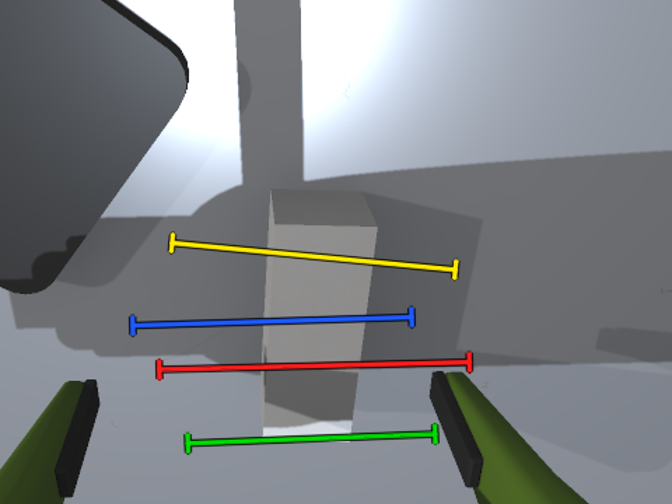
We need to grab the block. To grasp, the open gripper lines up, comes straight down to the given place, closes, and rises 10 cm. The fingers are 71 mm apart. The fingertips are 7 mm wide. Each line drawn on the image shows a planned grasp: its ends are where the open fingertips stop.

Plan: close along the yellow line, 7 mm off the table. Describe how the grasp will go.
It's held firmly, and lifts cleanly.
